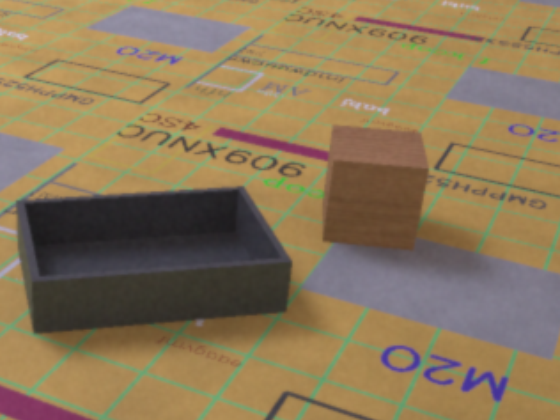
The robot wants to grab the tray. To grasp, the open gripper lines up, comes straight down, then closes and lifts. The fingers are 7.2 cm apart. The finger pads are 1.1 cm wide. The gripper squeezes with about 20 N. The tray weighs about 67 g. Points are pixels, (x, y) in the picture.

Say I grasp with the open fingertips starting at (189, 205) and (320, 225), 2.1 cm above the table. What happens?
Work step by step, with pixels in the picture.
Way in: a finger hits the tray at (174, 190).
Answer: A finger hits the tray on the way in.
